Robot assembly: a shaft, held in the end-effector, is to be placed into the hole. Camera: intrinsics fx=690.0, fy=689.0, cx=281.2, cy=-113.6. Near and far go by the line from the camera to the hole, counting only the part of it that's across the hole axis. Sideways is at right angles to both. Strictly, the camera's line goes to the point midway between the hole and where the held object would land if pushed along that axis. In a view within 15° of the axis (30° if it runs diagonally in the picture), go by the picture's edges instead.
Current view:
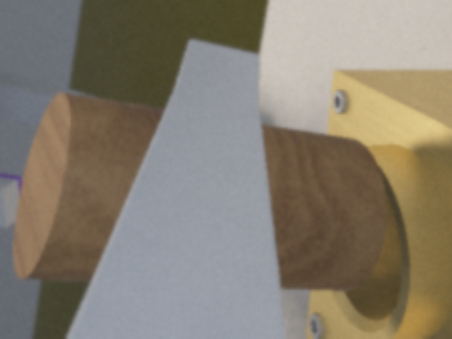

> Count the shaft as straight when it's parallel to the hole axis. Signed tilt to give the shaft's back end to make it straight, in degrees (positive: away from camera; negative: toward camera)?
+6°
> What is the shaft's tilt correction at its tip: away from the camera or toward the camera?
The tip needs 6° toward the camera.
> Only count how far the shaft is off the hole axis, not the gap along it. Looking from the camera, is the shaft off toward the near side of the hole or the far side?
Near side
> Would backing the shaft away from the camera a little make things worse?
No
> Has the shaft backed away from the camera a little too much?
No
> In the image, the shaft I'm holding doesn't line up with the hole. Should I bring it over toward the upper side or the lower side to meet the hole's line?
lower
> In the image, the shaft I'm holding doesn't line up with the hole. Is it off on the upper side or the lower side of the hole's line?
upper
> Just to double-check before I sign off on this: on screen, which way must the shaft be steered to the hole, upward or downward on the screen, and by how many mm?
Downward, 5.0 mm
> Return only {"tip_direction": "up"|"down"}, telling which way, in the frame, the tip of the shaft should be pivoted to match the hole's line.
{"tip_direction": "up"}
